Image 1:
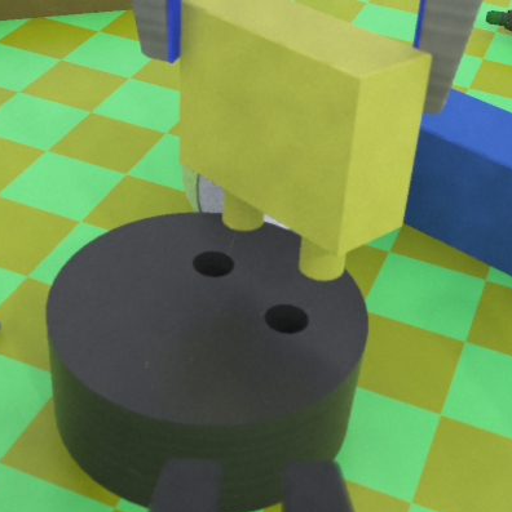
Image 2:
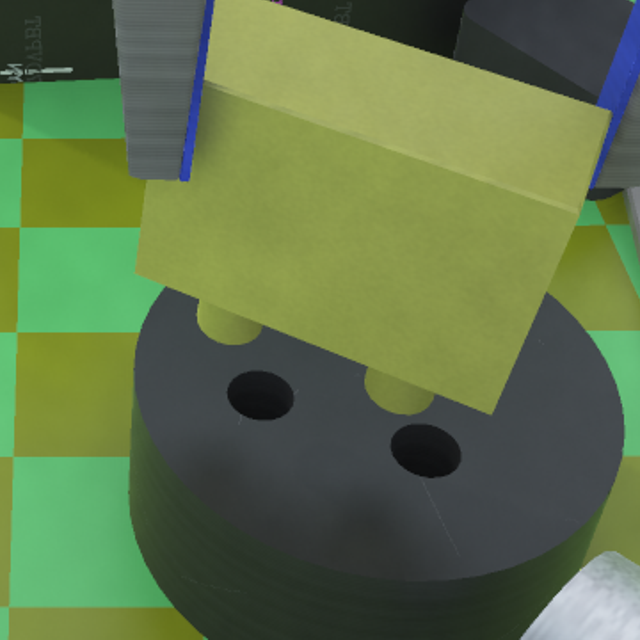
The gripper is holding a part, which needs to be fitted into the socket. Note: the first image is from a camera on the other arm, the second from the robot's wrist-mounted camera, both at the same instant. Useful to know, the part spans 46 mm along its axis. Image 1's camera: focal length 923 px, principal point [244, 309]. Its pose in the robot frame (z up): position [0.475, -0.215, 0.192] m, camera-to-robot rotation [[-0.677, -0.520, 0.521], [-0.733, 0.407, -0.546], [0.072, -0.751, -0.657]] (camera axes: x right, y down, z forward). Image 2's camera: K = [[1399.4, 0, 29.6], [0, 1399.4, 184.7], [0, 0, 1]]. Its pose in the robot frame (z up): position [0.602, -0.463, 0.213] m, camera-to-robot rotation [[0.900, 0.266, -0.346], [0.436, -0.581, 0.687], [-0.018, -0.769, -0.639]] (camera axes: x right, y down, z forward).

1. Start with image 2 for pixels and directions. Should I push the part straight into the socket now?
No. Swing the part's top 4 degrees left and 4 degrees away from the camera, pivoting on its lower end. Shift the part 5.4 mm right and 2.1 mm away from the camera. Then push it straight in.

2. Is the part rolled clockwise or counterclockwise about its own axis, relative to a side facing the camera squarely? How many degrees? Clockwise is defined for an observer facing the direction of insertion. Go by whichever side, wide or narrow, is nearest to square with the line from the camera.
7 degrees clockwise

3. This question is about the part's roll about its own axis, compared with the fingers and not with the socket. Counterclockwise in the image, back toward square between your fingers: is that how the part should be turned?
Yes
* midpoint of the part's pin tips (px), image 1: [280, 245]
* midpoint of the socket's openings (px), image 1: [249, 290]
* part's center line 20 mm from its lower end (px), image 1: [288, 158]
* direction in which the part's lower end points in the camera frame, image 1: [-0.05, 0.81, 0.58]
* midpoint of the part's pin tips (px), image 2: [311, 355]
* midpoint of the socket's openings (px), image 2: [341, 422]
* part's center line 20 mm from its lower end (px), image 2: [340, 252]
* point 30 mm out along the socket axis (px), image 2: [371, 264]
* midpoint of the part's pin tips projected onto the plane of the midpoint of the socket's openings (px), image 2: [300, 425]
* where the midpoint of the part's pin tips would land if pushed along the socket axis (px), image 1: [274, 296]

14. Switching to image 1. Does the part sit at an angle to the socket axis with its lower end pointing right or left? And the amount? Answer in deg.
2 degrees right

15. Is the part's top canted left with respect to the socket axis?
yes

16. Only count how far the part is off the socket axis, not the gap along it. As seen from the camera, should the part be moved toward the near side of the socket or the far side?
far

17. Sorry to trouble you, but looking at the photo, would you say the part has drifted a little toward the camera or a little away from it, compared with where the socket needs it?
toward

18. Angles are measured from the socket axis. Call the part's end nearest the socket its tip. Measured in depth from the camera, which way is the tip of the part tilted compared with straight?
Toward the camera

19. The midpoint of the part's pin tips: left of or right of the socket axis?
right
